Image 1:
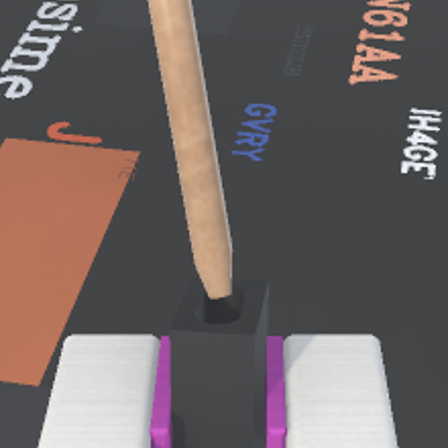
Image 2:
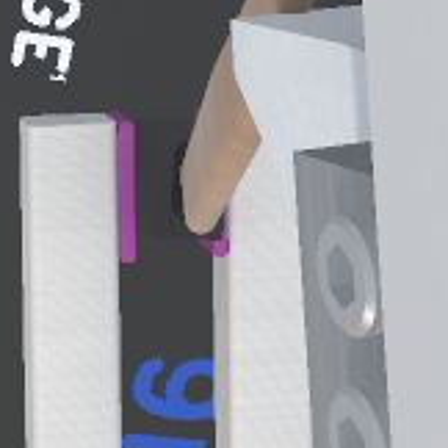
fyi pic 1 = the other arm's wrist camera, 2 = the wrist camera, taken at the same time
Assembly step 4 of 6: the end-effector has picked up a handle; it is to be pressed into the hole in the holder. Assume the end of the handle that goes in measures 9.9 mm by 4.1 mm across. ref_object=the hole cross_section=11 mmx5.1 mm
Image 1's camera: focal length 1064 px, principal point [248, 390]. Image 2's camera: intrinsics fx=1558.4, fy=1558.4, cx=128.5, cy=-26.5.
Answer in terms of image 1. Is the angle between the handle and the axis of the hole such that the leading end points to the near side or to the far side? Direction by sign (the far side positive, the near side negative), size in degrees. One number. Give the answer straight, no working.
-11.8

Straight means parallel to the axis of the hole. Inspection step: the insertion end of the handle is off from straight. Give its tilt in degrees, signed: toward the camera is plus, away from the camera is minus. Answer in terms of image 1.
11.8°

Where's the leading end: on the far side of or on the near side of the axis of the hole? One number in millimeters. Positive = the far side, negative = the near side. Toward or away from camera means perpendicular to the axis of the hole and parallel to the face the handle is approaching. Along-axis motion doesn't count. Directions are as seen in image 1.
-2.5

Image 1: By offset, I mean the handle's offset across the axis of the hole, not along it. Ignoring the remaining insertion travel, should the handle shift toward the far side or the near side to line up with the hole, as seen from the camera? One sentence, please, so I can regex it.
It should shift toward the far side.

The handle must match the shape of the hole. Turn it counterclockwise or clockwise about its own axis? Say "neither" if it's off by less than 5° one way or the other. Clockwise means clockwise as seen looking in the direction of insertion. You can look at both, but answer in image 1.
clockwise

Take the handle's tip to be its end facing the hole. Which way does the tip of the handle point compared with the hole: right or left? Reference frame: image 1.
Right

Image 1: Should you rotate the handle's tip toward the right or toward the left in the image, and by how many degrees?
Toward the left, 9.8°
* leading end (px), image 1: [220, 292]
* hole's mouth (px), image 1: [221, 304]
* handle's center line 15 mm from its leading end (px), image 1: [197, 157]
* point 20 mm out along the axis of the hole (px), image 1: [222, 132]
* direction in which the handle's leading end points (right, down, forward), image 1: [0.16, 0.94, 0.29]
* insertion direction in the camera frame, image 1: [-0.02, 0.88, 0.48]
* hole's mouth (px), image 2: [191, 179]
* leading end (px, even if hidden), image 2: [196, 199]
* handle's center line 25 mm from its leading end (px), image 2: [211, 165]
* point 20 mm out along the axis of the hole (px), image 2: [233, 183]
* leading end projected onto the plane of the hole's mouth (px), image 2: [191, 198]
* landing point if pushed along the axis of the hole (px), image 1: [220, 313]

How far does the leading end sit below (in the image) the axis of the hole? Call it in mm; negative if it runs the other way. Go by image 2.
+2.5

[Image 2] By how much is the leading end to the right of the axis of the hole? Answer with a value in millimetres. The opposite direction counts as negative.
0.0

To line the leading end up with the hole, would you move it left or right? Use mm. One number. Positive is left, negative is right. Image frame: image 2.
0.0
